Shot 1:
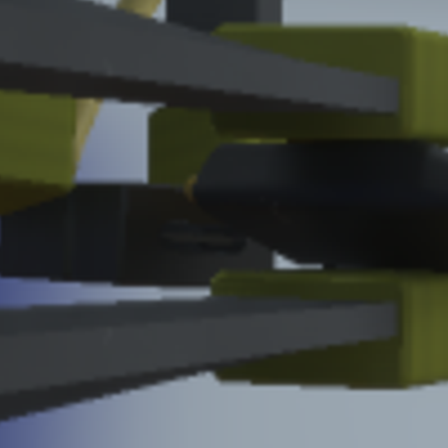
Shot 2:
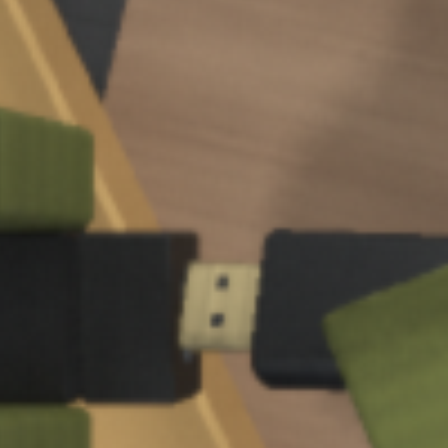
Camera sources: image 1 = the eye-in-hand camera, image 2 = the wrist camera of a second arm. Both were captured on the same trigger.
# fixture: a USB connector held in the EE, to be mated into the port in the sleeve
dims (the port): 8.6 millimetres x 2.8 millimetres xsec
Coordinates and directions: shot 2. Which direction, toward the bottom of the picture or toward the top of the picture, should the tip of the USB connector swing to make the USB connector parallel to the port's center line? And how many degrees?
Down, 2 deg

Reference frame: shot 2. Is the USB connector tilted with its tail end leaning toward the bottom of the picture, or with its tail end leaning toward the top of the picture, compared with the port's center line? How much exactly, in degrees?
Down, 2 deg

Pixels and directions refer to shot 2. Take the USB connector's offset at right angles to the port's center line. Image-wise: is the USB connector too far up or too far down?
Too far up

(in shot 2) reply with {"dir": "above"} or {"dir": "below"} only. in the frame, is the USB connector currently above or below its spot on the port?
{"dir": "above"}

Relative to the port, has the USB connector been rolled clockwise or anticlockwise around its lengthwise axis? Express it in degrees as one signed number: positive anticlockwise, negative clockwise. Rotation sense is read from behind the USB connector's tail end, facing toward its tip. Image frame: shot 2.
-25

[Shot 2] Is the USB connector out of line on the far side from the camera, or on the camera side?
On the camera side, 3.3 mm.

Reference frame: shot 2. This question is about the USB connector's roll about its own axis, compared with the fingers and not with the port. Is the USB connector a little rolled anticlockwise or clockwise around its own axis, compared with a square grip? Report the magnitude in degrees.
Clockwise, 29 deg

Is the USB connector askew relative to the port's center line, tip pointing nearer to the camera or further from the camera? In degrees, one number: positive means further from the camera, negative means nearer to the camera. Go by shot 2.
0
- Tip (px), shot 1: (222, 205)
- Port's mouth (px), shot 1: (203, 238)
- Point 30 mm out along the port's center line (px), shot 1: (404, 247)
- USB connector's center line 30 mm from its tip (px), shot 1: (415, 208)
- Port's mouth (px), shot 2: (186, 316)
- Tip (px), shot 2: (185, 305)
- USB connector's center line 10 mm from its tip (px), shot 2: (298, 309)
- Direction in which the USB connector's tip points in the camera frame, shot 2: [-1.00, -0.04, 0.03]
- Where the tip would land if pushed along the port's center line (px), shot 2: (175, 305)
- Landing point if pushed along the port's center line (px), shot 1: (217, 204)
